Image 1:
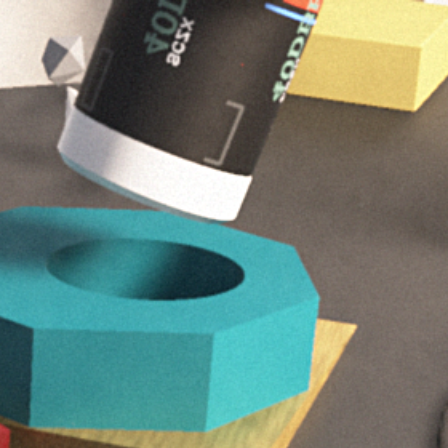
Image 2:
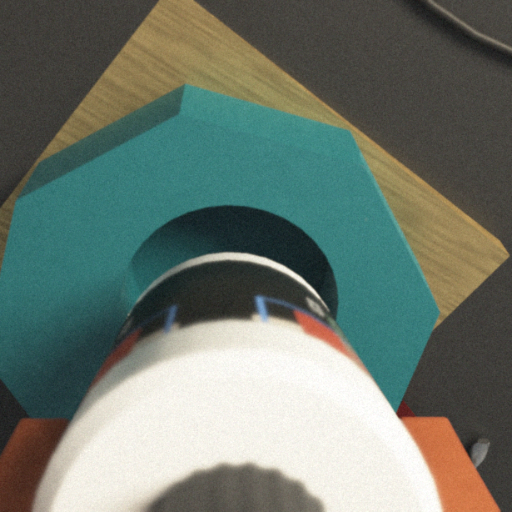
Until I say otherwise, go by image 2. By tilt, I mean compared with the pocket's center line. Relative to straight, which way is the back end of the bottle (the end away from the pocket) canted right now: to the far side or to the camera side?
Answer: Camera side

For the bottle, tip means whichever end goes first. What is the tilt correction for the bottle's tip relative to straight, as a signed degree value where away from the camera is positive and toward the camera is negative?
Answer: -19°

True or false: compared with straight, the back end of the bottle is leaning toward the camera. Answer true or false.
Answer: true

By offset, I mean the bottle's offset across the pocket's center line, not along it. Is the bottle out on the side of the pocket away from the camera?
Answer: Yes

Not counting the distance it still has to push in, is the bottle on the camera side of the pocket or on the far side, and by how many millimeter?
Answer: On the far side, 1.8 mm.
